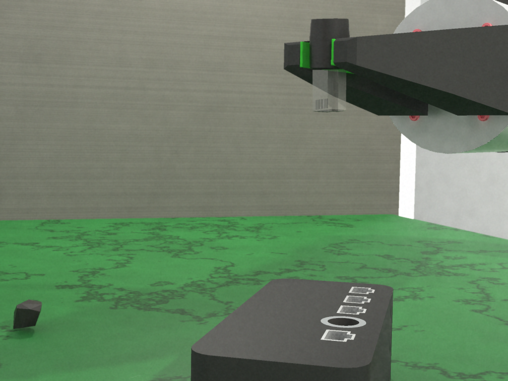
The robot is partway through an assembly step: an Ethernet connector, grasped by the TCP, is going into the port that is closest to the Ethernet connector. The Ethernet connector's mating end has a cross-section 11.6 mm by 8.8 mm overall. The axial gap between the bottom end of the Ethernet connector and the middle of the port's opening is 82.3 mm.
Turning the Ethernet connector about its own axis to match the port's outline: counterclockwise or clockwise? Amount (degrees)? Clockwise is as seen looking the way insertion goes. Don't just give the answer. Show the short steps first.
Across its tip, its midline runs from (319, 110) to (339, 111)
Matched to the port, that would run from (317, 110) to (341, 110)
So it's rolled about 26° clockwise
Answer: counterclockwise, 26°

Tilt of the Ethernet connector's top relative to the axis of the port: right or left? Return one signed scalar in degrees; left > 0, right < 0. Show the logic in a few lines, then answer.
Tip at (329, 110)
30 mm back along its center line: (329, 25)
If it were straight, that would be at (331, 26)
The difference has a component of 1.5 px left
At about 2.82 px/mm, that's 1.5 / 2.82 = 0.5 mm
Its top leans asin(0.5 / 30) = 1° that way, so its tip points right
Answer: 1

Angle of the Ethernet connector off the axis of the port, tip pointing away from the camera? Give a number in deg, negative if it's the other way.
8
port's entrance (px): (336, 335)
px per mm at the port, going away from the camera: 0.7
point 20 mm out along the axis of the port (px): (337, 281)
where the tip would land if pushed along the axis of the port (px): (324, 333)
